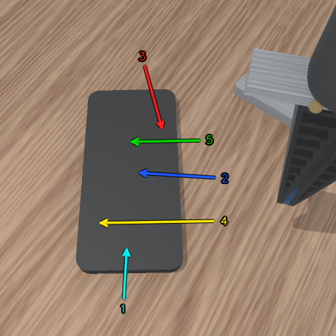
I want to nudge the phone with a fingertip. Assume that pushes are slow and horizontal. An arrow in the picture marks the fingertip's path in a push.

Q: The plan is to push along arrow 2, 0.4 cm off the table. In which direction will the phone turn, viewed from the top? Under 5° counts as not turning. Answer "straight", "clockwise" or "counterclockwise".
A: straight
